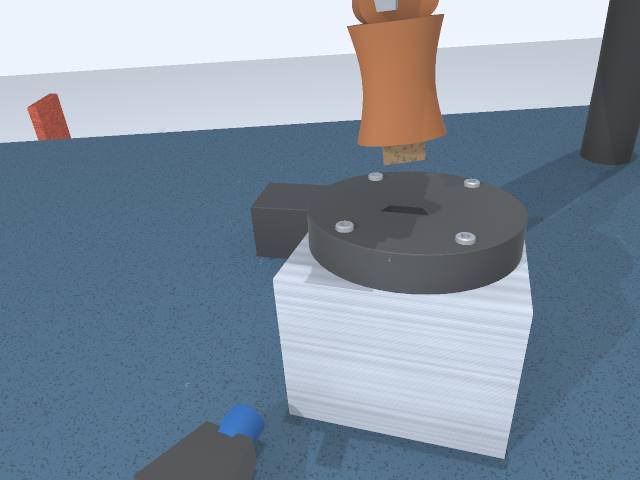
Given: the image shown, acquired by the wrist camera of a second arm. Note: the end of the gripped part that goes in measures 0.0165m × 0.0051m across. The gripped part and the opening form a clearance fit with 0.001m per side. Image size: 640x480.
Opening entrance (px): (405, 209)
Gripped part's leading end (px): (403, 161)
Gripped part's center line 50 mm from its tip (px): (395, 23)
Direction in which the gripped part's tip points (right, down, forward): [0.12, 0.91, 0.40]
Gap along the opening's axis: 20.5 mm
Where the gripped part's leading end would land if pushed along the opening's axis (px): (401, 209)
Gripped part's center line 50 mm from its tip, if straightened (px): (408, 22)
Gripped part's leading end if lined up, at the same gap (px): (407, 161)
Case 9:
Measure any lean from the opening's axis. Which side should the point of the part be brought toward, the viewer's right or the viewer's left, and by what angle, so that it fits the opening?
The viewer's left, 5°
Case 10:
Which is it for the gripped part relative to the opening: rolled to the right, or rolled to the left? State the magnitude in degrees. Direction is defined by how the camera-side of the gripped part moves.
Right, 23°
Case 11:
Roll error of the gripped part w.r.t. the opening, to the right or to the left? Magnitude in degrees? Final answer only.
Right, 23°
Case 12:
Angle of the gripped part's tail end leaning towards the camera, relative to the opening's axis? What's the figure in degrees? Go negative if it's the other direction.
-2
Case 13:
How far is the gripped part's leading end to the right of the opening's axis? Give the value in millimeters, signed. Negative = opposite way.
-1.7
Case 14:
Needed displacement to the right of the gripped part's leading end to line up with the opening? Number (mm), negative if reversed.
+1.7
